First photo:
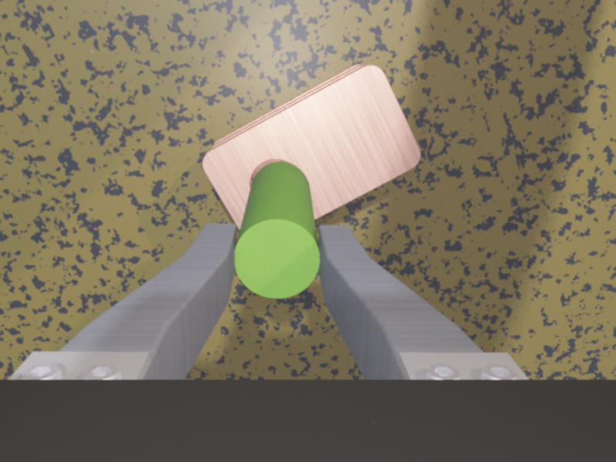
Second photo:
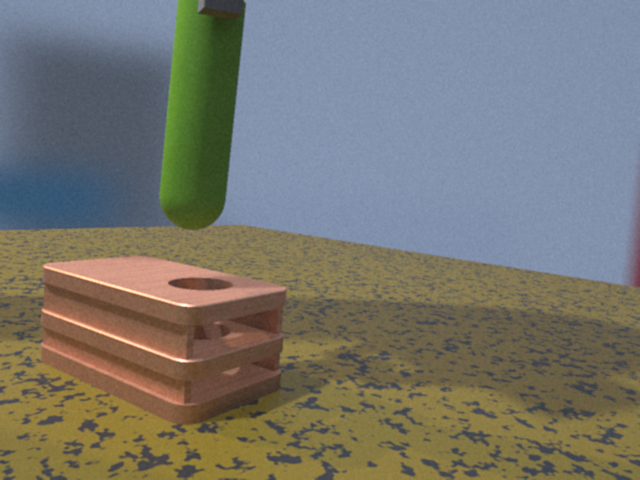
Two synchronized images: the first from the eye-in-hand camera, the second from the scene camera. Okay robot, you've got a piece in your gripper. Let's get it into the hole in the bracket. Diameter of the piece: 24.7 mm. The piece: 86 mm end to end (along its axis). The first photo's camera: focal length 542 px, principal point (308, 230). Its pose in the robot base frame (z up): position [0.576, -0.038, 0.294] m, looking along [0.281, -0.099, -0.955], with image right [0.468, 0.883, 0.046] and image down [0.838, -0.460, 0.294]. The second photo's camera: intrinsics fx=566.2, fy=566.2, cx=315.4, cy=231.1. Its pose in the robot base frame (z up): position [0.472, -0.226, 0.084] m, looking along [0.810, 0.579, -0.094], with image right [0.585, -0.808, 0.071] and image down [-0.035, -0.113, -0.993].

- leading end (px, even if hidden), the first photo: (280, 183)
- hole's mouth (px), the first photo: (276, 184)
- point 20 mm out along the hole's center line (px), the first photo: (275, 194)
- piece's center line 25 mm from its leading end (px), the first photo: (280, 200)
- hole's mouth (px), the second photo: (201, 283)
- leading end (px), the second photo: (189, 229)
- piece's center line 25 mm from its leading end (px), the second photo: (196, 164)
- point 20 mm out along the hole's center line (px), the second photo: (203, 232)
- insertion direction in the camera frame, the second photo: [-0.07, 0.99, 0.09]
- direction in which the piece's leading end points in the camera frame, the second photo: [-0.12, 0.99, 0.09]
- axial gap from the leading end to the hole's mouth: 21 mm
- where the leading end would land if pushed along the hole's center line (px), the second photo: (187, 282)
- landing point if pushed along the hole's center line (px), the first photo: (280, 174)
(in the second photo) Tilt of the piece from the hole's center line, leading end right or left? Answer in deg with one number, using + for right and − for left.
-3
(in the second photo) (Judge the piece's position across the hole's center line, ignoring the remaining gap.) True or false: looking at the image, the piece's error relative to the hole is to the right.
False
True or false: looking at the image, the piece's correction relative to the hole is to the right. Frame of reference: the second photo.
True
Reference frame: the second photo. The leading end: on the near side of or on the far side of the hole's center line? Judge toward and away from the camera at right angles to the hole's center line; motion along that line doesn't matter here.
far side
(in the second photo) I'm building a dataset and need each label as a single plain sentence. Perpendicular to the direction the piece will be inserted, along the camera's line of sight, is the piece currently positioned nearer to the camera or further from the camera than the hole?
It is positioned further from the camera.
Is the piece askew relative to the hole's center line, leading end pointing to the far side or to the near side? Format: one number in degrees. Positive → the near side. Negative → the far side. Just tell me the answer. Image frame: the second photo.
0
